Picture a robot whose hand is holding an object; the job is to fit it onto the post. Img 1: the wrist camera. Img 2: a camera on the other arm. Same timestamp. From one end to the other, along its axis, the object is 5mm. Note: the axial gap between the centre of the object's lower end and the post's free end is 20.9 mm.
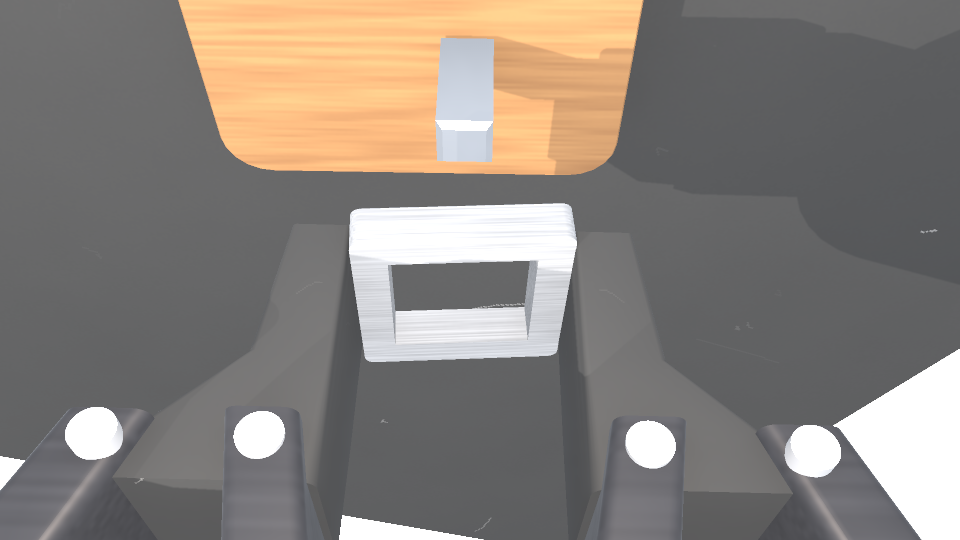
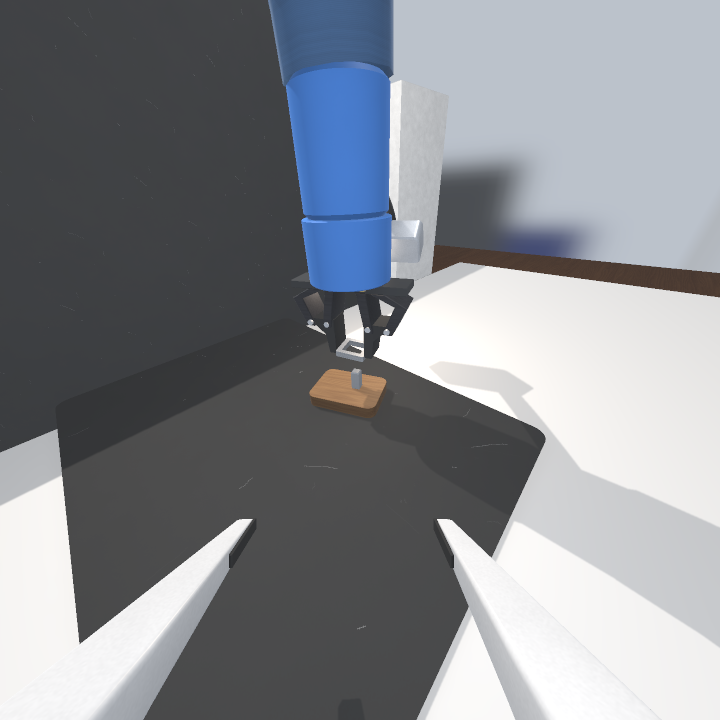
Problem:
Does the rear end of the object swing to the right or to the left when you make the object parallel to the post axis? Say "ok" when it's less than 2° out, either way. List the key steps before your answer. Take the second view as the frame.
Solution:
Leading end at (354, 351)
10 mm back along its center line: (354, 342)
If it were straight, that would be at (354, 341)
The difference has a component of 0.7 px to the right
At about 1.16 px/mm, that's 0.7 / 1.16 = 0.6 mm
Its rear end leans asin(0.6 / 10) = 3° that way, so its leading end points to the left
Answer: left

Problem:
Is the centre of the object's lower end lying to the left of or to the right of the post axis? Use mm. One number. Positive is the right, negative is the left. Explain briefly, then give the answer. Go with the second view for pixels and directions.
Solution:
Leading end at (354, 351), post at (356, 370)
Gap along the axis ≈ 20.9 mm
Pushed straight on, it lands at (355, 371)
Its miss has a component of 0.3 px to the left
Scale that way ≈ 1.08 px/mm
Offset = 0.3 / 1.08 = 0.3 mm
Answer: -0.3

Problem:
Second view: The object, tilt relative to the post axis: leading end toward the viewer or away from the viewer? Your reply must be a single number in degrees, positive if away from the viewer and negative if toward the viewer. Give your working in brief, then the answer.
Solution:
Leading end at (354, 351)
10 mm back along its center line: (354, 342)
If it were straight, that would be at (354, 341)
The difference has a component of 0.2 px toward the viewer
At about 0.56 px/mm, that's 0.2 / 0.56 = 0.4 mm
Its rear end leans asin(0.4 / 10) = 2° that way, so its leading end points away from the viewer
Answer: 2

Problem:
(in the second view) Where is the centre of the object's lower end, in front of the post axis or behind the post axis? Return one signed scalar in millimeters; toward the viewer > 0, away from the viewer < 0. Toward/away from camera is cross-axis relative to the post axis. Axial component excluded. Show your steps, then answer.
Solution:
The second view: leading end at (354, 351), post at (356, 370)
The first view: leading end at (460, 270), post at (464, 146)
Let g be the gap along the axis, d the offset away from the second view's camera, and s the offset to the right in the second view
s ≈ -0.3 mm
In the second view it looks 16.7 mm out along the axis: 0.82 g + 0.57 d = 16.7
In the first view it looks 15.2 mm out along the axis: 0.7 g - 0.65 d - 0.3 s = 15.2
Solving: g = 20.9 mm, d = -0.8 mm
Answer: 0.8
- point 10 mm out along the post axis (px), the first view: (462, 200)
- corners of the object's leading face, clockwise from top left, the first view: (349, 207), (572, 201), (552, 322), (366, 329)
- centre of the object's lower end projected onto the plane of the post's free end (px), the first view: (464, 150)

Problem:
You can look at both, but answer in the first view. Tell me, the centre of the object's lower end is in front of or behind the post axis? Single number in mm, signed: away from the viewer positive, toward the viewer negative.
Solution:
0.8
